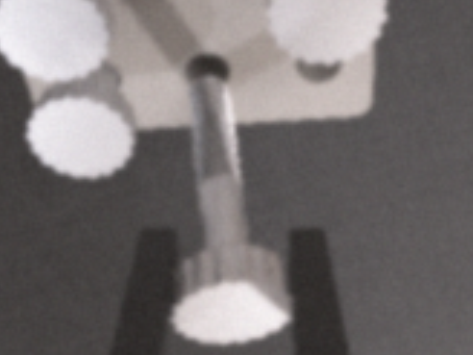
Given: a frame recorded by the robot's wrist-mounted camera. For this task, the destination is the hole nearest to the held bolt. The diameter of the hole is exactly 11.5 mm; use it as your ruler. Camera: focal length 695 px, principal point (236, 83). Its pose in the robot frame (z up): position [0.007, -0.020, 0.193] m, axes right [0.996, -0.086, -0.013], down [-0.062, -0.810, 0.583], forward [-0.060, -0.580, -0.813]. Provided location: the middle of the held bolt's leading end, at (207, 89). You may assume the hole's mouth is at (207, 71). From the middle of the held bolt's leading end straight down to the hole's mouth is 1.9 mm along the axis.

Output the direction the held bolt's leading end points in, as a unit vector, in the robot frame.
[-0.11, 0.16, -0.98]
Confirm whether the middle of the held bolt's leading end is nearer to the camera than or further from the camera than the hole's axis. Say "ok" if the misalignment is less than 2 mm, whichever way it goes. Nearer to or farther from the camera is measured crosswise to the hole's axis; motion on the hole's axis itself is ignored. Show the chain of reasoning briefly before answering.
Leading end at (207, 89), hole at (207, 71)
Gap along the axis ≈ 1.9 mm
Pushed straight in, it lands at (208, 85)
Its miss has a component of 13.5 px further from the camera
Scale that way ≈ 3.19 px/mm
Offset = 13.5 / 3.19 = 4.2 mm
Answer: Further
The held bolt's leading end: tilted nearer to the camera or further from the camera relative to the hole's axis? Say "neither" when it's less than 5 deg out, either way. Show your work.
If it were straight, the held bolt would be seen about 36° from end-on
It's seen about 45° from end-on
Its back end leans 45 - 36 = 9° further from the camera, so its leading end points nearer to the camera
Answer: Nearer
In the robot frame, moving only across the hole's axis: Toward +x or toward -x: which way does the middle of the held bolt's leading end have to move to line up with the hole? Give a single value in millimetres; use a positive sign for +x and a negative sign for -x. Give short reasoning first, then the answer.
Move to the right ≈ -0.4 mm, along [0.98, -0.17, 0.00]
Move further from the camera ≈ -4.2 mm, along [-0.17, -0.98, 0.00]
x: -0.4 × 0.98 + -4.2 × -0.17 = 0.3 mm
Answer: 0.3
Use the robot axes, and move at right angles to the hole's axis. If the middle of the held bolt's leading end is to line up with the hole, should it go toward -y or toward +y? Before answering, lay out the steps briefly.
Move to the right ≈ -0.4 mm, along [0.98, -0.17, 0.00]
Move further from the camera ≈ -4.2 mm, along [-0.17, -0.98, 0.00]
y: -0.4 × -0.17 + -4.2 × -0.98 = 4.2 mm
Answer: +y
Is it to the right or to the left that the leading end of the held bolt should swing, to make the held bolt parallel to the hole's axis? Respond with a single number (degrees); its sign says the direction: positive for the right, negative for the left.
8
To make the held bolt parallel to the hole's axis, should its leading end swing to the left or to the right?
Right
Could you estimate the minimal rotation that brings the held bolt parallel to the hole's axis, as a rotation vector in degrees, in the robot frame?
[-9, -6, 0]
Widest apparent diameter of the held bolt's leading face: 38 px
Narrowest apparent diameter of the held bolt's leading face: 26 px
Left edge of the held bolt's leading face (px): (189, 90)
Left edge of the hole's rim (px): (185, 69)
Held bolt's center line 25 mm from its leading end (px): (216, 165)
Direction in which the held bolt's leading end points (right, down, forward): [-0.11, -0.69, 0.71]
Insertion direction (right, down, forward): [0.01, -0.58, 0.81]
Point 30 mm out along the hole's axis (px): (201, 149)
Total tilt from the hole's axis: 11 deg
